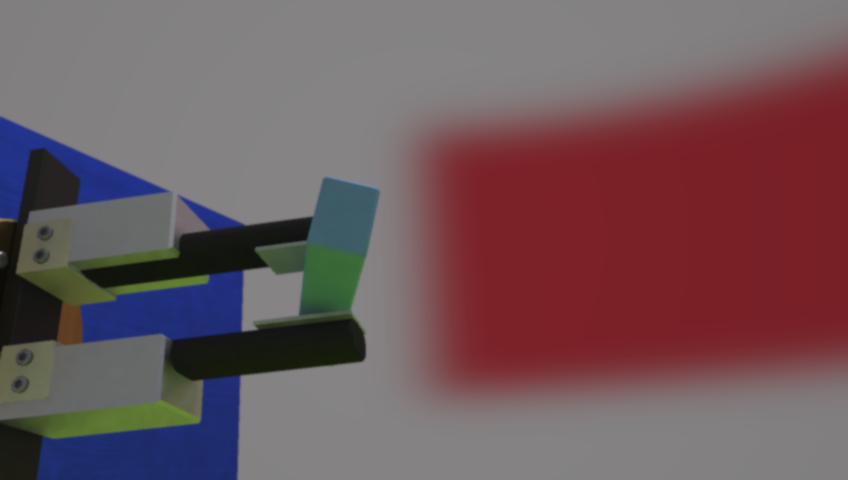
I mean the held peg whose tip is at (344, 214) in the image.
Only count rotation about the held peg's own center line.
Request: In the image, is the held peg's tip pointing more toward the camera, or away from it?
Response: Toward
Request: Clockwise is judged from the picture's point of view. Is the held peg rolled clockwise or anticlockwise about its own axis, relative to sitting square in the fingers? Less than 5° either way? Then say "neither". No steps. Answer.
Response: Clockwise
